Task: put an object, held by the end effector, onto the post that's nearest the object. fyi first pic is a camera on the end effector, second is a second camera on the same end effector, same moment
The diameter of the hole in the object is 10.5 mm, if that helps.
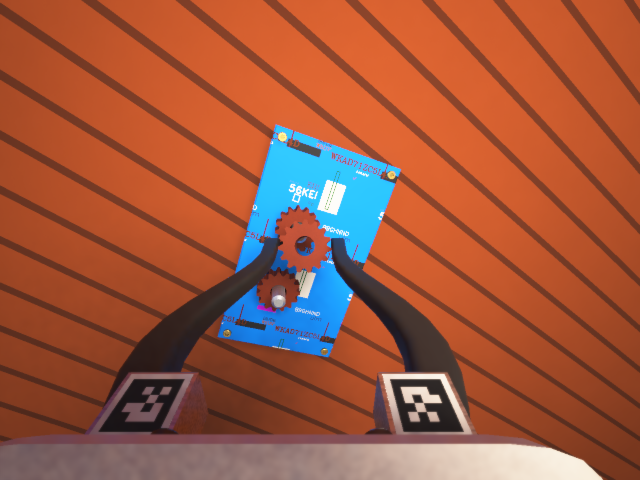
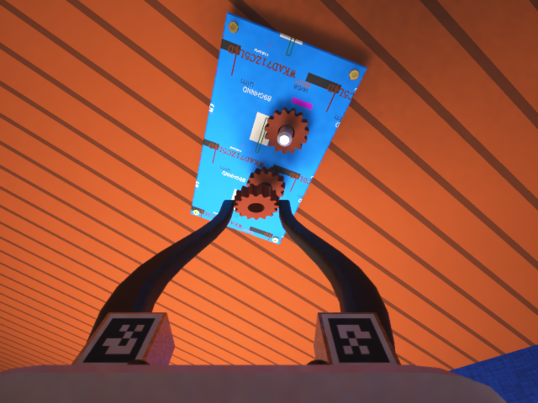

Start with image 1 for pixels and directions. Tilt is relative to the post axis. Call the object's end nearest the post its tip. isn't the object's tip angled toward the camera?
no
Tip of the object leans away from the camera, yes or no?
Yes
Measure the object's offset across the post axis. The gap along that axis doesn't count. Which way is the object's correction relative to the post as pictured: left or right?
Left
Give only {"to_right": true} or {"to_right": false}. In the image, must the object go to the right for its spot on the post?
{"to_right": false}
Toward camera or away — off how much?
4.7 mm away from the camera.
